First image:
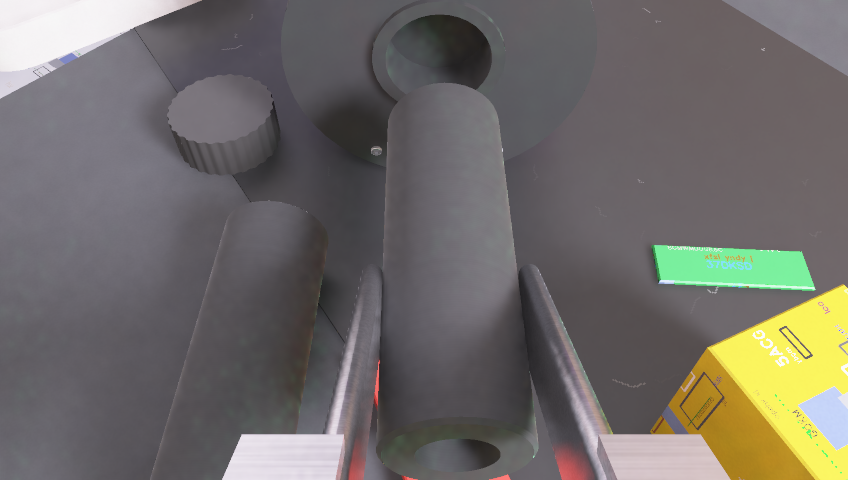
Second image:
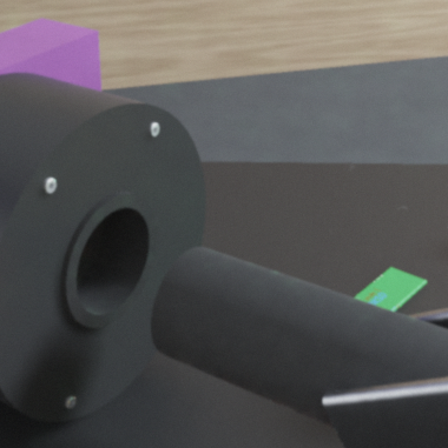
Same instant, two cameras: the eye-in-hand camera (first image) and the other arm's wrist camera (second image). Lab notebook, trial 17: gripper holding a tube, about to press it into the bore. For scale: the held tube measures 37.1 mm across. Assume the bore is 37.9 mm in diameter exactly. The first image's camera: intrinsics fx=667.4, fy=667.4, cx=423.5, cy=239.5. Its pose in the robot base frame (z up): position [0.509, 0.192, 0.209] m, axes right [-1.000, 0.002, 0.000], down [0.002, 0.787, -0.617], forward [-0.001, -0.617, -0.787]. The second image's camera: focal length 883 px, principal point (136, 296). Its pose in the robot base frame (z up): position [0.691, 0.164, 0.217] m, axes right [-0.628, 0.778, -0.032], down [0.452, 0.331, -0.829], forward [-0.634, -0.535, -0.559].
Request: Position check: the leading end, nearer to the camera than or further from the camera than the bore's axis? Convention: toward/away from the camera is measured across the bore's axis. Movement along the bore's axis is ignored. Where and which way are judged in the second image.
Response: further

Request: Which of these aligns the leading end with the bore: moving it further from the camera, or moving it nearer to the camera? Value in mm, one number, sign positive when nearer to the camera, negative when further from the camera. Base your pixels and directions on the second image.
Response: 4.2

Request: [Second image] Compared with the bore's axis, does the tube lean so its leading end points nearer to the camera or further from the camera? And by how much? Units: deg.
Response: 0°

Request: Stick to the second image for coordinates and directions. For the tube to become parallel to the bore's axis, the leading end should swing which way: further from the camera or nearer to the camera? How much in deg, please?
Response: 0°

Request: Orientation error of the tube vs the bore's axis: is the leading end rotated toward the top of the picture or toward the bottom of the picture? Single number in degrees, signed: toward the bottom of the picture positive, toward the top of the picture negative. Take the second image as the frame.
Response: 1

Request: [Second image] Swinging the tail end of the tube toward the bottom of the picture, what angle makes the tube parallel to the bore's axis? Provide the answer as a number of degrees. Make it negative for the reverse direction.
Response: 1

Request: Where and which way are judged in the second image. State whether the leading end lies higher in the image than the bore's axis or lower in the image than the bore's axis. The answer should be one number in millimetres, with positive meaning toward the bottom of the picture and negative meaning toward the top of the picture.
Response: 3.2

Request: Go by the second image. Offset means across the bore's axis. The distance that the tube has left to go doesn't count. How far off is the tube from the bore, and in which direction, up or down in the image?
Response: 3.2 mm down

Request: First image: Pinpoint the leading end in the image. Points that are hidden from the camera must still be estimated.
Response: (443, 128)

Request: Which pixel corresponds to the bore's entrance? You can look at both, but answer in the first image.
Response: (438, 61)

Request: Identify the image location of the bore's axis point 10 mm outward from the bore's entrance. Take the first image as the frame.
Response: (439, 79)

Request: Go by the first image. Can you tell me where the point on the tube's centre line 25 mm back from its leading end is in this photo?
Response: (445, 181)

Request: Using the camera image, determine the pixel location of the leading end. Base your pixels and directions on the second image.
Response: (186, 301)

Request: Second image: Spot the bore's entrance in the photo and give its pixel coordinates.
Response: (114, 262)

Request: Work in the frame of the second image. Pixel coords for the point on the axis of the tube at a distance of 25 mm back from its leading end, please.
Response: (252, 327)

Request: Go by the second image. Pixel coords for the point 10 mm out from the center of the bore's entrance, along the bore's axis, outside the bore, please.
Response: (137, 271)

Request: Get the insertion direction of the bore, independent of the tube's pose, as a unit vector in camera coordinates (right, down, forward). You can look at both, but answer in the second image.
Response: [-0.78, -0.33, 0.53]

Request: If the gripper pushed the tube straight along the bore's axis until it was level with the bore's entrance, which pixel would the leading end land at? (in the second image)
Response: (117, 273)

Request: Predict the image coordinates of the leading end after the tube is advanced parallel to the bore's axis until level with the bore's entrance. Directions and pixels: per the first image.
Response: (441, 73)
